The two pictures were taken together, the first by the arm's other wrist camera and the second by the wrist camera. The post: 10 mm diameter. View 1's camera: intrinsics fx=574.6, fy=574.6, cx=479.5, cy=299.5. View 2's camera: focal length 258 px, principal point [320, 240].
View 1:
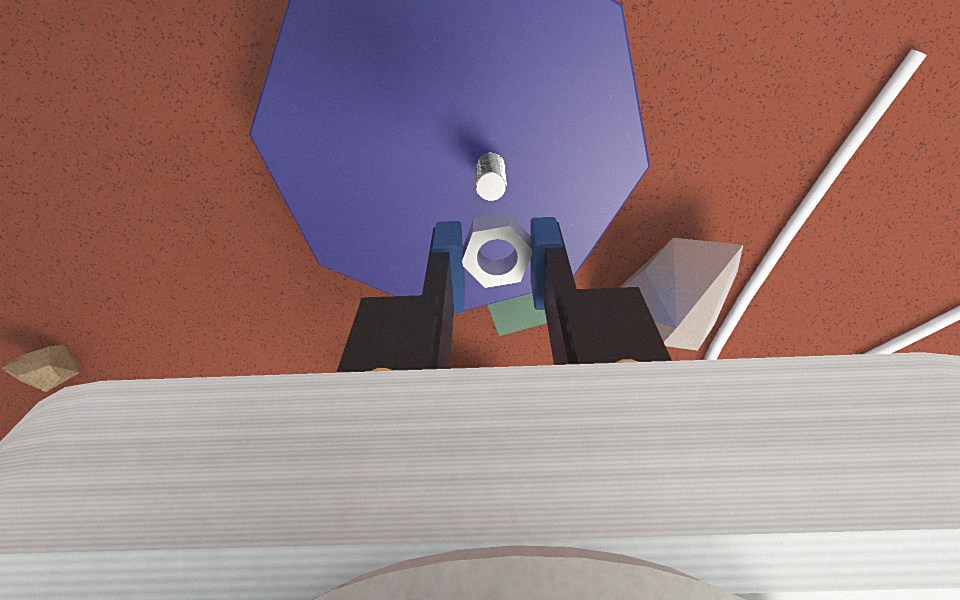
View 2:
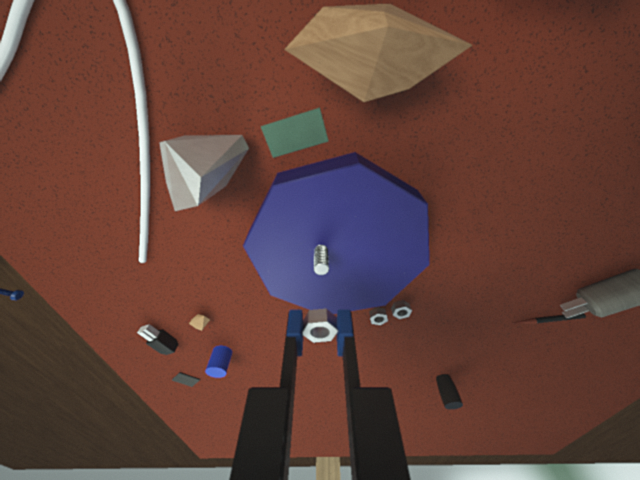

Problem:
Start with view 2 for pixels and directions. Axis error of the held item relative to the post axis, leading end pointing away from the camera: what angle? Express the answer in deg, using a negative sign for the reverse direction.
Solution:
0
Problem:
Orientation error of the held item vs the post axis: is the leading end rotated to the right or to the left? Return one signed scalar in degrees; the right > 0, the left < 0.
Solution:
0
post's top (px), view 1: [491, 187]
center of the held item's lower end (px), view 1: [496, 242]
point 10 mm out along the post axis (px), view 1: [491, 199]
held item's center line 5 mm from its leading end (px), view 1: [496, 251]
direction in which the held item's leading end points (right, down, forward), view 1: [0.00, -0.53, 0.85]
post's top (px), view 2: [321, 269]
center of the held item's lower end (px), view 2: [319, 318]
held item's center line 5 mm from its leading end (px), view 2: [319, 326]
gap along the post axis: 39.0 mm
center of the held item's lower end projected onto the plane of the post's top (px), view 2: [319, 269]
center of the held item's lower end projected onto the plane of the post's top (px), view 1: [494, 188]
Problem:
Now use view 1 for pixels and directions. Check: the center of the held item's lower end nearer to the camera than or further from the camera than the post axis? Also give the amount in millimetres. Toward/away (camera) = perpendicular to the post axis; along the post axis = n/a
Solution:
0.5 mm further
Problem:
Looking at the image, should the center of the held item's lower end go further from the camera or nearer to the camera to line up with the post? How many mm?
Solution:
0.5 mm nearer
